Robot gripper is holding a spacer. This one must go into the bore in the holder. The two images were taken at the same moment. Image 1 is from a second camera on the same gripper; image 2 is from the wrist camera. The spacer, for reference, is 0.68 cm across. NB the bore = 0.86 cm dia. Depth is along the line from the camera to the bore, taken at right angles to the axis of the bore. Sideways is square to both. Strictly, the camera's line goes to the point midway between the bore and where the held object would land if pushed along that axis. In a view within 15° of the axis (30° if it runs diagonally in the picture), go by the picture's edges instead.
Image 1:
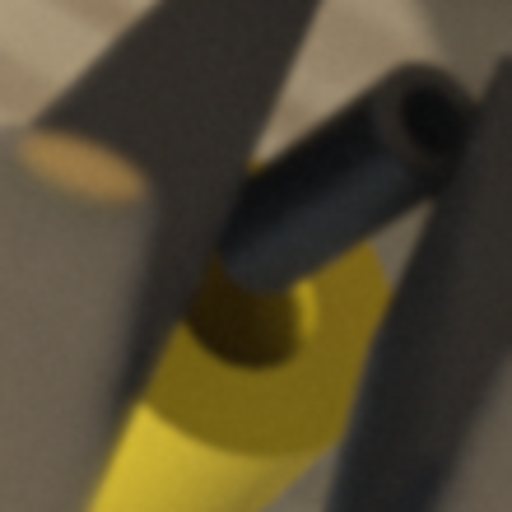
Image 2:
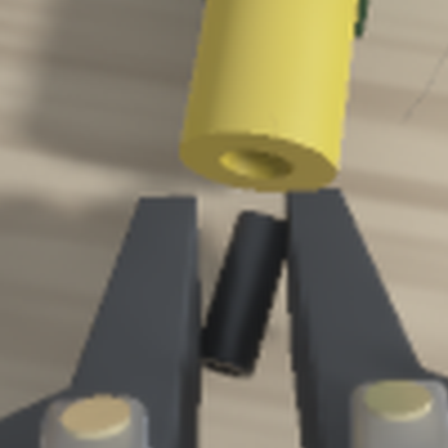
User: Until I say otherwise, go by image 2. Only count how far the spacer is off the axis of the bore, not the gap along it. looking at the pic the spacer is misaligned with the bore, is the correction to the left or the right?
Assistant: to the left
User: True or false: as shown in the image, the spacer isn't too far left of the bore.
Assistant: True
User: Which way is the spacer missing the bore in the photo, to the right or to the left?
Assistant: It's missing it to the right.
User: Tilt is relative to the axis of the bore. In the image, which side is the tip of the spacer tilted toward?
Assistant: Right
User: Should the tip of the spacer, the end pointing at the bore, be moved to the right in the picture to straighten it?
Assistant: No
